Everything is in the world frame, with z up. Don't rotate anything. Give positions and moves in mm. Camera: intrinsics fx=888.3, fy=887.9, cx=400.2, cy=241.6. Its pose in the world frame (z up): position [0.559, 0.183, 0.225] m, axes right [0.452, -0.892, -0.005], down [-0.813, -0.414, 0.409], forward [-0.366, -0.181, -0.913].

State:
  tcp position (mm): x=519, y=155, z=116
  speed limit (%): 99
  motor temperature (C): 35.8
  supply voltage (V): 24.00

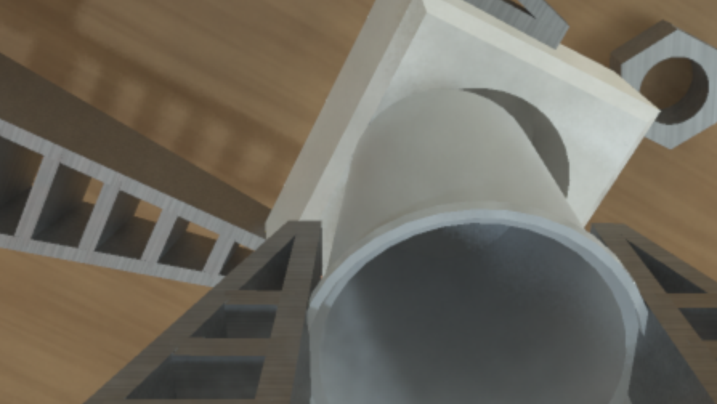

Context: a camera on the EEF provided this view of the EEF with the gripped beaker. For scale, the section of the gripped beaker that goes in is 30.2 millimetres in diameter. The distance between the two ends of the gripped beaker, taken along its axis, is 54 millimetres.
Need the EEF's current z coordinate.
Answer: 116
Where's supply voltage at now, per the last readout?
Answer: 24.00 V
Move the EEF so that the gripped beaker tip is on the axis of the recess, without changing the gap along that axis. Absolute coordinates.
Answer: x=518, y=149, z=115
